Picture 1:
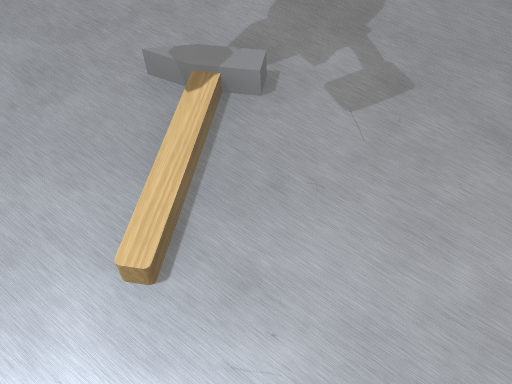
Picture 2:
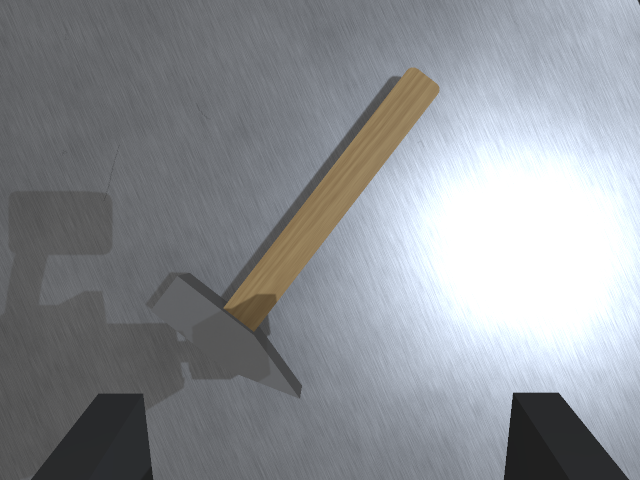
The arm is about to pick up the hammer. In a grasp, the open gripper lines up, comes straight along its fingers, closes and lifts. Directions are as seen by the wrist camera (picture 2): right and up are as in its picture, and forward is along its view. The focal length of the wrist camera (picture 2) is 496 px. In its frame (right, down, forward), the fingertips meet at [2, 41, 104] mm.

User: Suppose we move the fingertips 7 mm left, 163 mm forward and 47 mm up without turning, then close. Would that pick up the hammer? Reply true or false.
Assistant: true

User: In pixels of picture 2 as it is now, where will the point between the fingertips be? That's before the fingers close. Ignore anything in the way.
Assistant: [310, 229]
